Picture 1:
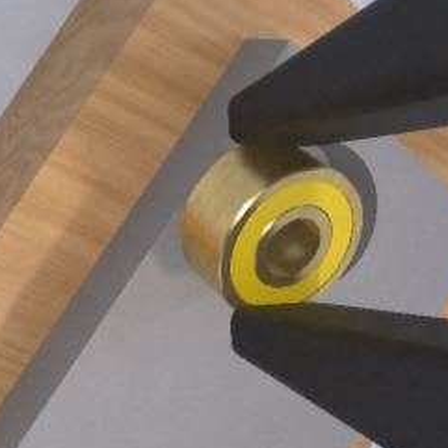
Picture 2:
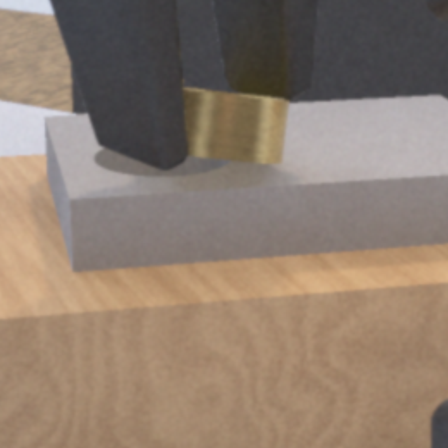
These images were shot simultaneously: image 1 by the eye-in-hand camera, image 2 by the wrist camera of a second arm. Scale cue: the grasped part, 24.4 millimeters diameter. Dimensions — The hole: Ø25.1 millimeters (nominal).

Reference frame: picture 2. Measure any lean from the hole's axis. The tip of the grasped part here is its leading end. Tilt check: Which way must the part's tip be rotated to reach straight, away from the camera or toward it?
The tip must be rotated 13° away from the camera.
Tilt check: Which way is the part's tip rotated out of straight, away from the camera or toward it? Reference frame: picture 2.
The tip is rotated 13° toward the camera.
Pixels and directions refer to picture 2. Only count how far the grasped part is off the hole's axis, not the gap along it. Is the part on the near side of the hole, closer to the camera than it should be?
Yes
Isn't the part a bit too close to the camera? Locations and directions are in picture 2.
Yes
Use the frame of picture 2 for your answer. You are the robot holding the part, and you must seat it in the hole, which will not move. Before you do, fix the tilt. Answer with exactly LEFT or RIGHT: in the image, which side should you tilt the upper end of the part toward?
LEFT
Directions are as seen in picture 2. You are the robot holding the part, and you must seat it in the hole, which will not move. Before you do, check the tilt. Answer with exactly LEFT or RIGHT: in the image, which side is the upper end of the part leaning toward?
RIGHT
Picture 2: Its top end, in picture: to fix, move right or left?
left
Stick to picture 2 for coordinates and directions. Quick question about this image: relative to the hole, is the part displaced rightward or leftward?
It's displaced rightward.
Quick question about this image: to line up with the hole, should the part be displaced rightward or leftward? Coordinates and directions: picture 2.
It should be displaced leftward.
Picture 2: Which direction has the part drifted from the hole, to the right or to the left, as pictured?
It has drifted to the right.
